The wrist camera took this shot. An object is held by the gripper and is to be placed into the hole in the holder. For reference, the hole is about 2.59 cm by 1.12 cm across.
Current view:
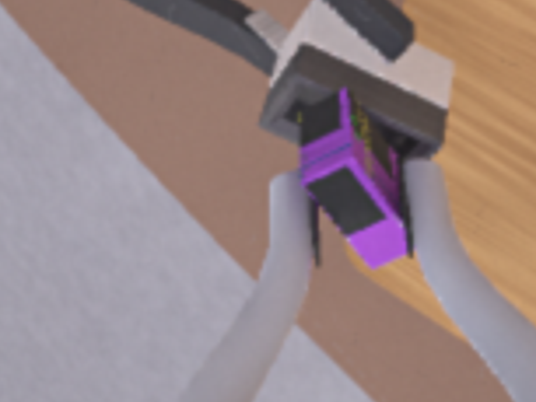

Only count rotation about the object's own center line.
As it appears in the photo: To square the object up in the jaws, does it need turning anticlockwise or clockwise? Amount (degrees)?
Clockwise, 26°
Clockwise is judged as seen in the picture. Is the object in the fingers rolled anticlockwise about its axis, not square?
Yes
